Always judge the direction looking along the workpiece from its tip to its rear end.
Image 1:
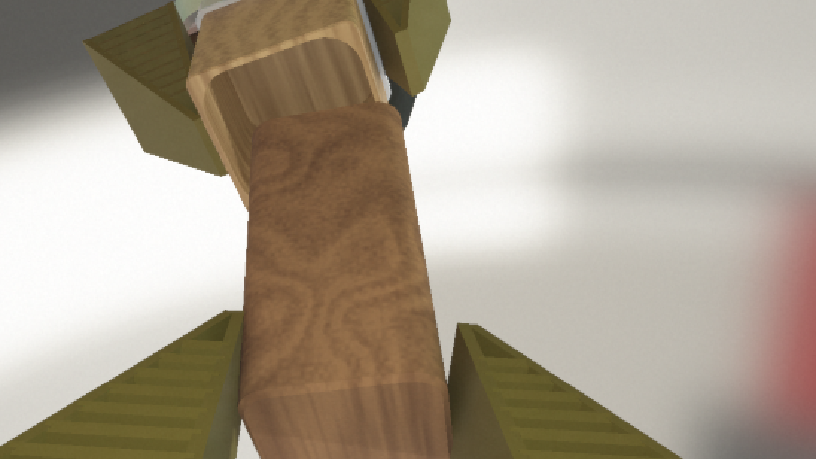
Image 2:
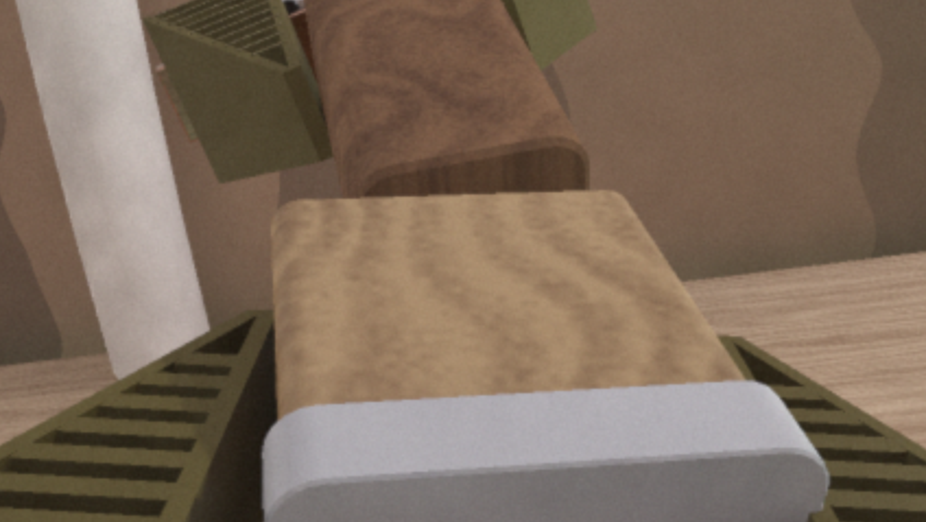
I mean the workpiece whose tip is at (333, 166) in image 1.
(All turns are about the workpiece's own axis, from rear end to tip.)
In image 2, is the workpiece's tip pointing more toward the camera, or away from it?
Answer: toward
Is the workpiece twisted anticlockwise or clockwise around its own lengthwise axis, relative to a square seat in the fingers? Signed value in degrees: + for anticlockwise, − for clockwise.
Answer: -12
